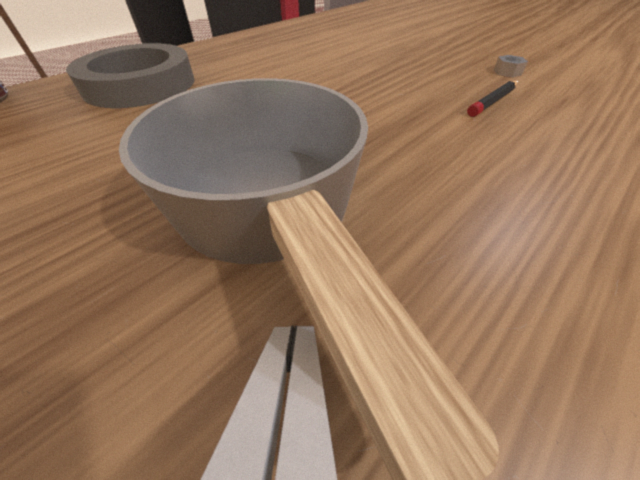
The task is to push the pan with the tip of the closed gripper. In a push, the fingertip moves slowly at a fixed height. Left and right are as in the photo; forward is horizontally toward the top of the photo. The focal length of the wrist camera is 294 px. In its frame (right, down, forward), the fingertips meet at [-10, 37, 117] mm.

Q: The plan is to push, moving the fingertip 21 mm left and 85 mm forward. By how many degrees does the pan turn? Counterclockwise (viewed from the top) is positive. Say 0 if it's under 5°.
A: 0
